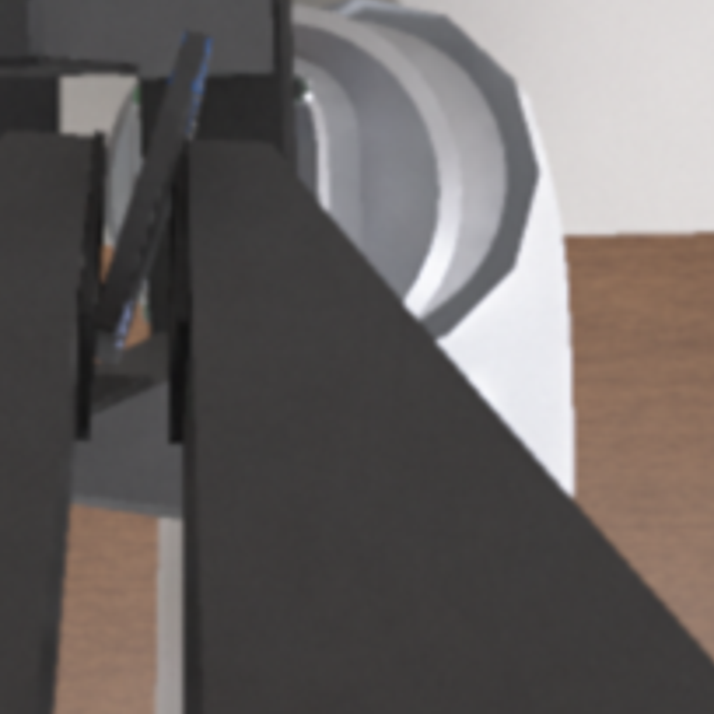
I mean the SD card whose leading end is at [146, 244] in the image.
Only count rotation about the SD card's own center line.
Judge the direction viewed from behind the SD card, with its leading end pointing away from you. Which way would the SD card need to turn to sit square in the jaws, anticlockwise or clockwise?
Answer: Anticlockwise

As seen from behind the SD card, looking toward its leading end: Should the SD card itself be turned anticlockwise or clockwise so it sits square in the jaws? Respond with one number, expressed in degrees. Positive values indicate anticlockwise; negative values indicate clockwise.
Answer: 16

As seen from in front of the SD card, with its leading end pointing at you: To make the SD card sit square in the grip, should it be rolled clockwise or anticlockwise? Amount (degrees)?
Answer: 16° clockwise
